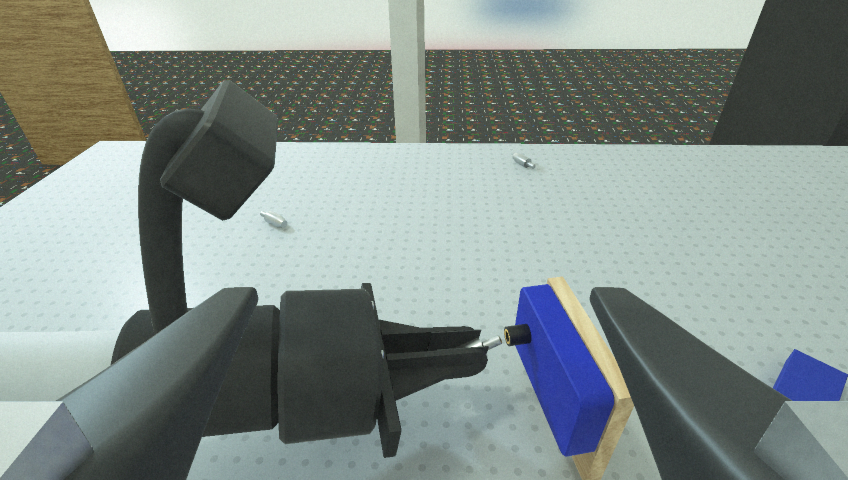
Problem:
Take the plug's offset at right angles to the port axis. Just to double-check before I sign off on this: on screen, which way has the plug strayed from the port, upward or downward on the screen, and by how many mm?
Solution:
Downward, 0.9 mm
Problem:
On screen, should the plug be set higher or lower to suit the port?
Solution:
higher
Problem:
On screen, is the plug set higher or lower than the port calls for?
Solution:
lower
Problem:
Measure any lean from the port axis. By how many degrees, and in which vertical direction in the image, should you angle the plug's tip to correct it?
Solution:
15.4° down
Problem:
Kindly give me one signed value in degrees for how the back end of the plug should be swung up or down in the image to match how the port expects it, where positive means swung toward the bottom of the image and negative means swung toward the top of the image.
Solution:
-15.4°
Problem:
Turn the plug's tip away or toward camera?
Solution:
away
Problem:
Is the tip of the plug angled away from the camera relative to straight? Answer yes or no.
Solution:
no
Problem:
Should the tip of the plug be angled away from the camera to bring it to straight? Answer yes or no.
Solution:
yes
